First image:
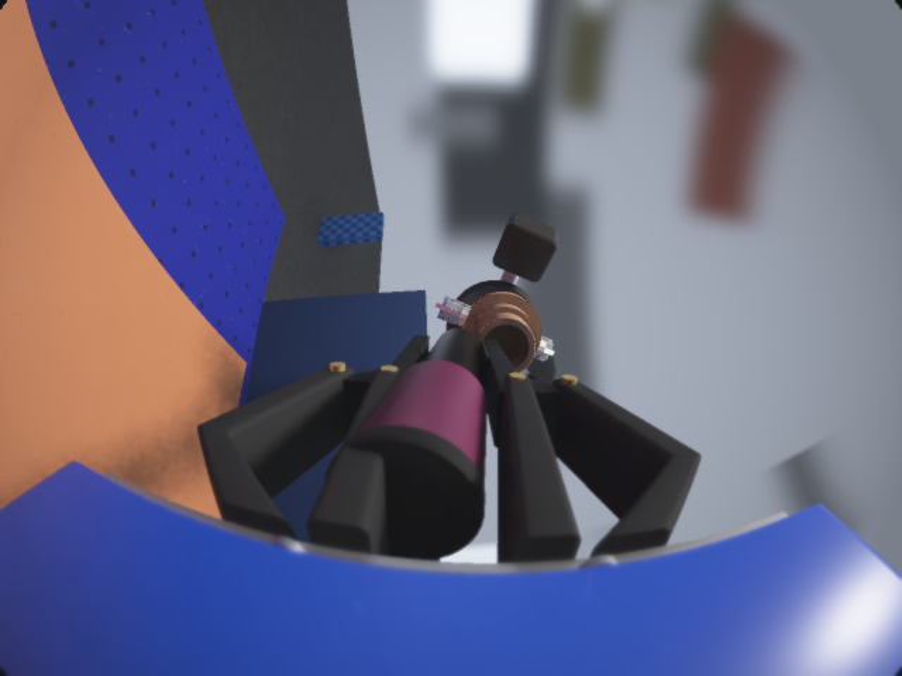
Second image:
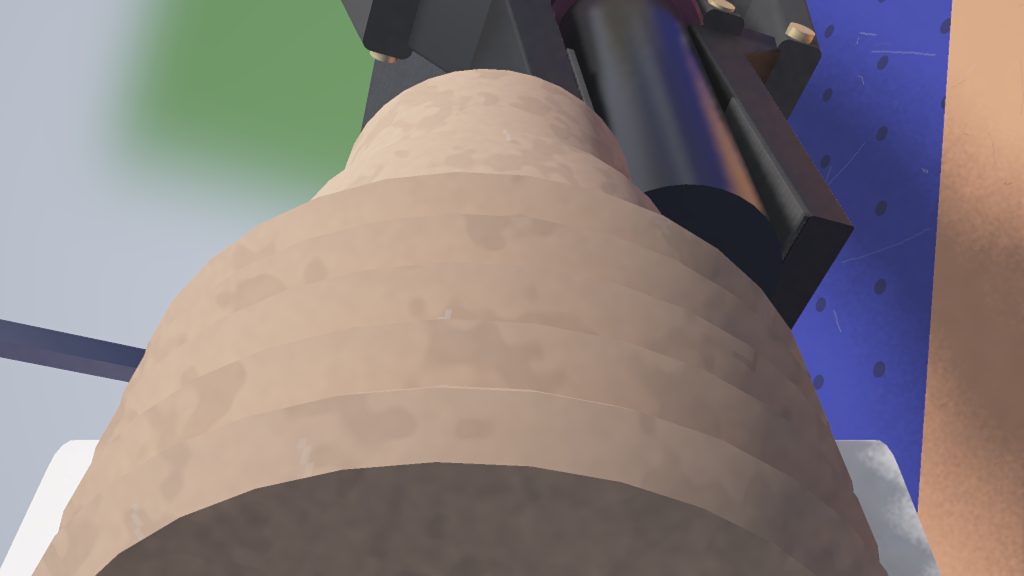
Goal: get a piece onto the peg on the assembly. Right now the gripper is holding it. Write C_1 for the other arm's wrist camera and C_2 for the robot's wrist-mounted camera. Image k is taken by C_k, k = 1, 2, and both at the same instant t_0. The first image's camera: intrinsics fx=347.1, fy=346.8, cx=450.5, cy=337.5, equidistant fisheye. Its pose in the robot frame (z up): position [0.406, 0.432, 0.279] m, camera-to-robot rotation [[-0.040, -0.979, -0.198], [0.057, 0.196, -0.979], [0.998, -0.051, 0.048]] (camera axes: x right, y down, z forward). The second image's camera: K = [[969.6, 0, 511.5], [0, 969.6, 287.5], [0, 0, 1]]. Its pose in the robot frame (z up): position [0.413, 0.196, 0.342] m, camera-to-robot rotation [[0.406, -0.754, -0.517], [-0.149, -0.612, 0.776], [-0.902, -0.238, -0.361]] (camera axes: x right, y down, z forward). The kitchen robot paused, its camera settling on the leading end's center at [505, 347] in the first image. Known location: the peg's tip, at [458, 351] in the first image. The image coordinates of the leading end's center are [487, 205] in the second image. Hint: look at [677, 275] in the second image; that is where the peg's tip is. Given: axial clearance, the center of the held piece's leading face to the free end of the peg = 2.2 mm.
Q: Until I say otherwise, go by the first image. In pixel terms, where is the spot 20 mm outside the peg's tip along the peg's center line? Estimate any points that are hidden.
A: [461, 342]
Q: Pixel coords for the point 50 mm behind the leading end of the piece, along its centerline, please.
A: [501, 329]
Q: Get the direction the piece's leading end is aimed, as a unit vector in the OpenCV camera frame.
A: [-0.11, 0.20, -0.97]
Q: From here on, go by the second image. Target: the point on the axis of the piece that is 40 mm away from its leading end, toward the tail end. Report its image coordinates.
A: [475, 509]
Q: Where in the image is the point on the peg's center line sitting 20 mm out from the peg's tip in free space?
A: [709, 399]
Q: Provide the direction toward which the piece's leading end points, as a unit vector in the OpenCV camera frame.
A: [0.00, -0.57, 0.82]
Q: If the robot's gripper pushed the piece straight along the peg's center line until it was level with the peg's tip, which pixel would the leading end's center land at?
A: [488, 194]
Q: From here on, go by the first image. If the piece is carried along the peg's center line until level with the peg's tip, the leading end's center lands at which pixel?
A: [506, 348]
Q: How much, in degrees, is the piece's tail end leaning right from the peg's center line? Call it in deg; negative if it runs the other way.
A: 0.0
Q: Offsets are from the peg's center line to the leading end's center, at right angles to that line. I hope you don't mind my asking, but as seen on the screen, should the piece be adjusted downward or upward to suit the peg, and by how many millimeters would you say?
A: Downward, 1.7 mm
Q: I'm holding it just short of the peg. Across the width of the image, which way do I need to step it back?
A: To the left.
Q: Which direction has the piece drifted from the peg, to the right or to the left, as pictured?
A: It has drifted to the right.
